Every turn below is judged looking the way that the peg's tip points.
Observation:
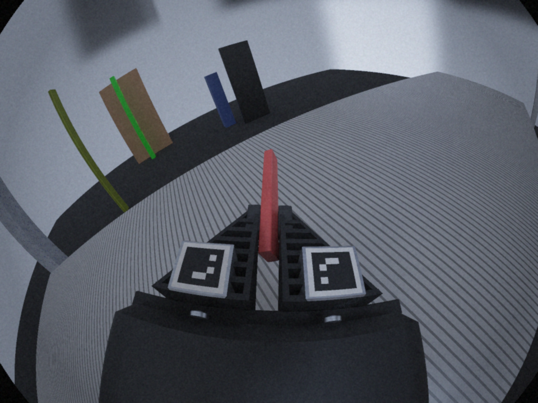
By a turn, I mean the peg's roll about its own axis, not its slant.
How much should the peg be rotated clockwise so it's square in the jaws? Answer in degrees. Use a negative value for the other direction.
23

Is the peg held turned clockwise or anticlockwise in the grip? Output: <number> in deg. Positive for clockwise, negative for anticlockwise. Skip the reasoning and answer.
-23
